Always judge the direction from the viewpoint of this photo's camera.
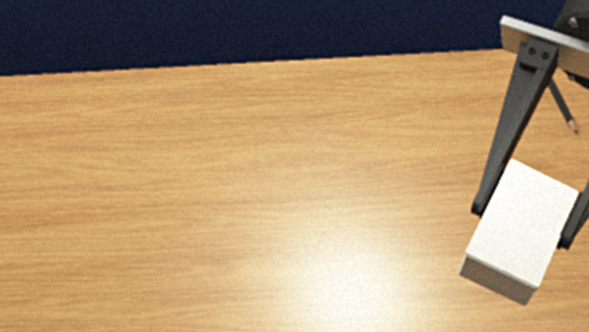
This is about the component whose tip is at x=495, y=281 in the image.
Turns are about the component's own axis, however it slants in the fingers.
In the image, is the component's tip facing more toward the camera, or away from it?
Toward
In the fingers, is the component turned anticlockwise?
No
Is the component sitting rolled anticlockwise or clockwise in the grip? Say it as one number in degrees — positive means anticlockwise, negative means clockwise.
-14
